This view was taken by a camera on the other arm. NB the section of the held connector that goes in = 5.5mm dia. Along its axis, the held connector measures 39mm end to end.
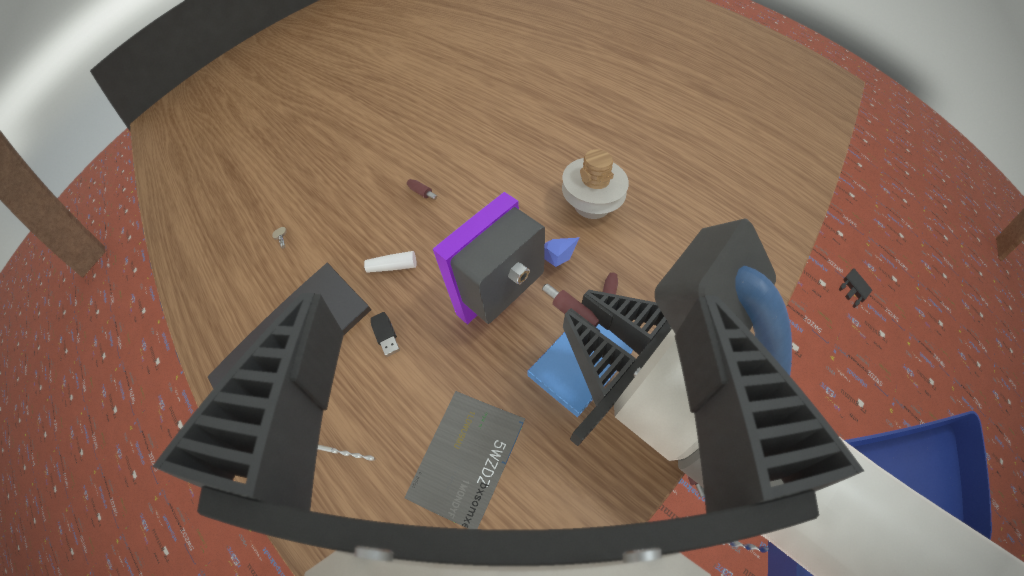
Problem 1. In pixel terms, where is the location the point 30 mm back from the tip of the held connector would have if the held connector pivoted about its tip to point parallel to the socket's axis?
(583, 316)

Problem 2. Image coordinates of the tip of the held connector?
(544, 286)

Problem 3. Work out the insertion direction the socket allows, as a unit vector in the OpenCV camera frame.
[-0.72, -0.57, 0.39]

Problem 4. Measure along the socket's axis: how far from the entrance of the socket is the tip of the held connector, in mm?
17.7 mm

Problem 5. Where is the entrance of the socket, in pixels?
(523, 276)

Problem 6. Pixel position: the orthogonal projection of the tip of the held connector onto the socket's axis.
(544, 293)

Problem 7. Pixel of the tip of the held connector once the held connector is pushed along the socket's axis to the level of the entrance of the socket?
(522, 269)

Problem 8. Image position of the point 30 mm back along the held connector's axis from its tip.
(583, 316)

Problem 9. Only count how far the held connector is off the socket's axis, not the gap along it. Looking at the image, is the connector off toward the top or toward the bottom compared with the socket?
It's off toward the top of the image.

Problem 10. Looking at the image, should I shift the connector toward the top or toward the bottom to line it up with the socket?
Shift it toward the bottom of the image.

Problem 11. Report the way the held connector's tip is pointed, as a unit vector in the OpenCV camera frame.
[-0.72, -0.57, 0.39]

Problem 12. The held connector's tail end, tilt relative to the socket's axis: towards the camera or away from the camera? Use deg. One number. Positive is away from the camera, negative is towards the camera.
0.0

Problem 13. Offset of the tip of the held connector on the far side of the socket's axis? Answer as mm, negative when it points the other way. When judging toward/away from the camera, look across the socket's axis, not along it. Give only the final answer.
-8.2

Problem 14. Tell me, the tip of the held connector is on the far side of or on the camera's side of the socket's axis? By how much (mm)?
camera's side, 8.2 mm
